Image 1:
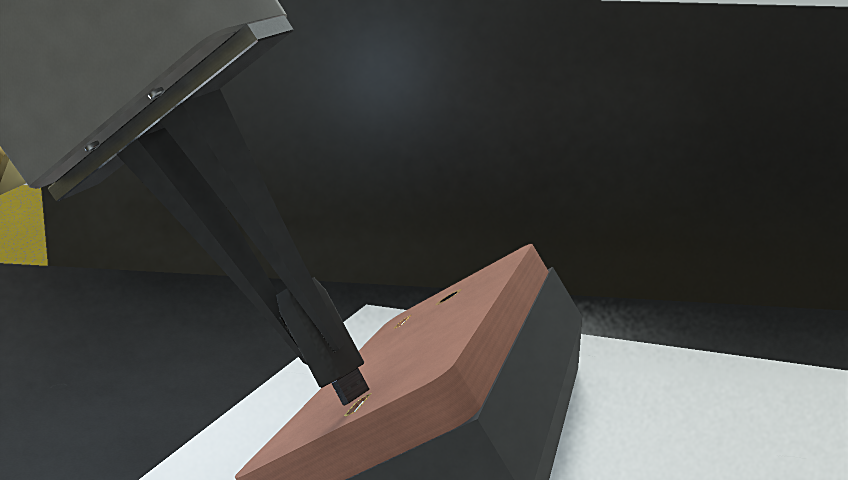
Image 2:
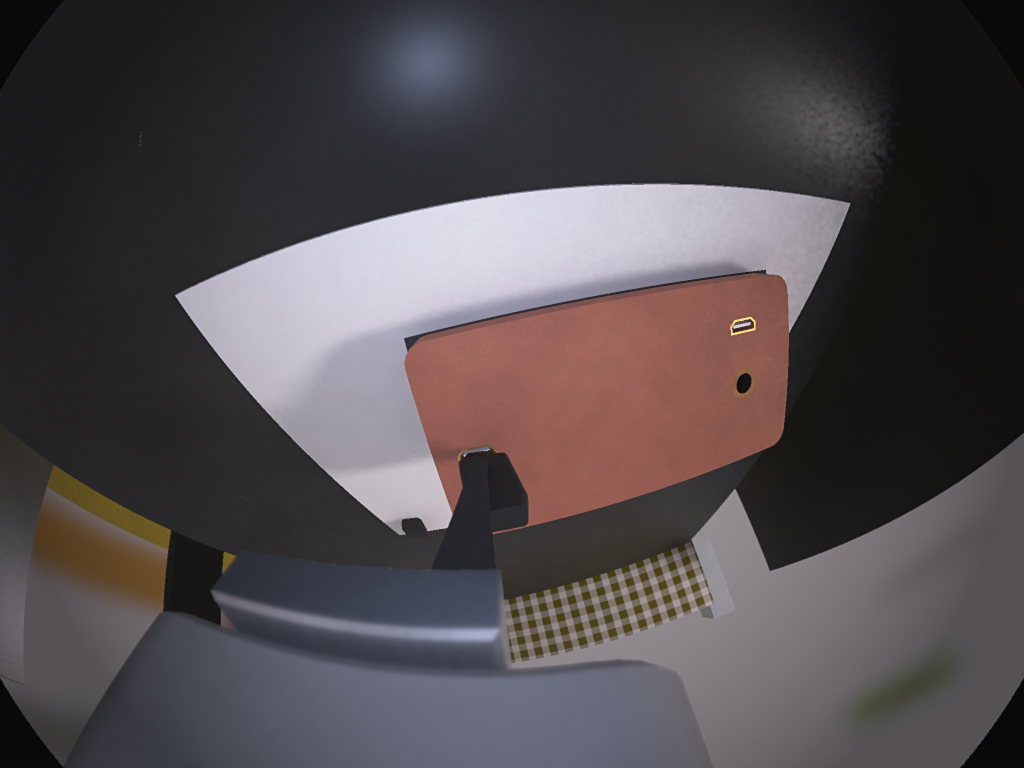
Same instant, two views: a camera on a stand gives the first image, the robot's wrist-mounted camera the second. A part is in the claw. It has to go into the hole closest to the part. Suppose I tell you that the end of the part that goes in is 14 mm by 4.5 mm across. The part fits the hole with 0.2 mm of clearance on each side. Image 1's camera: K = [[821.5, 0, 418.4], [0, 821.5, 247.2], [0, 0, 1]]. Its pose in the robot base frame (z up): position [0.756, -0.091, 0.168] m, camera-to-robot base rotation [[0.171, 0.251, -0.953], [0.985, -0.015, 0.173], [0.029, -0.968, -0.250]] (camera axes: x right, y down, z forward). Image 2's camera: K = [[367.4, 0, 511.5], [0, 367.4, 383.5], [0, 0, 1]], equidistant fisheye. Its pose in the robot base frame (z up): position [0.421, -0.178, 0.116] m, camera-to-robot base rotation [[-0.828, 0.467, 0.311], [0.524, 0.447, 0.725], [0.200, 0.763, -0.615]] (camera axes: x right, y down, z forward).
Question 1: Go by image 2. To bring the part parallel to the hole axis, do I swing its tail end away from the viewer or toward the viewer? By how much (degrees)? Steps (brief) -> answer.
Tip at [480, 456]
30 mm back along its center line: [493, 494]
If it were straight, that would be at [482, 497]
The difference has a component of 1.9 px toward the viewer
At about 2.42 px/mm, that's 1.9 / 2.42 = 0.8 mm
Its tail end leans asin(0.8 / 30) = 2° that way, so its tip points away from the viewer
So: 2° away

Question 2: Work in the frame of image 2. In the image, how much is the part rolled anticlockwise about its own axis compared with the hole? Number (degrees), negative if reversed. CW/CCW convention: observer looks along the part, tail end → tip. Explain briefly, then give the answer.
Across its tip, its midline runs from [463, 458] to [497, 453]
Matched to the hole, that would run from [463, 460] to [496, 451]
So it's rolled about 9° clockwise
So: -9

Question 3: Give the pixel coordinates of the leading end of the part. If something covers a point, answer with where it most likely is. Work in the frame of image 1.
[355, 398]

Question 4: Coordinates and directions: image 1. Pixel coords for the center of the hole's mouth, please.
[357, 405]

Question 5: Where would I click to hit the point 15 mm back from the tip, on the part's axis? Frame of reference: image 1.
[335, 360]

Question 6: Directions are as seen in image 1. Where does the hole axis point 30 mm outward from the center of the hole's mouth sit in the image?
[311, 332]

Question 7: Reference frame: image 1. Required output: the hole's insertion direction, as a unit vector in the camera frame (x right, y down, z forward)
[0.52, 0.85, 0.06]

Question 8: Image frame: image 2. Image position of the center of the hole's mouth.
[476, 454]

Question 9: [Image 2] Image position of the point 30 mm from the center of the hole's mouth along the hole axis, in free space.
[478, 494]

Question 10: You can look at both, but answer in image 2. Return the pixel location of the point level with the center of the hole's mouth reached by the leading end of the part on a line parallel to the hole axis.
[480, 453]

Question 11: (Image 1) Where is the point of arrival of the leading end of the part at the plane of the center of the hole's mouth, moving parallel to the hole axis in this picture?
[358, 403]

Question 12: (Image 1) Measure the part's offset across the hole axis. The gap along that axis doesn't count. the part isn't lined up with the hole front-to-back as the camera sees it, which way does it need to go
forward, toward the camera

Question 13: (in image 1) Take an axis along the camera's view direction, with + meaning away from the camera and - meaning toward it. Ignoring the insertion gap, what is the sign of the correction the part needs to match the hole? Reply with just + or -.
-
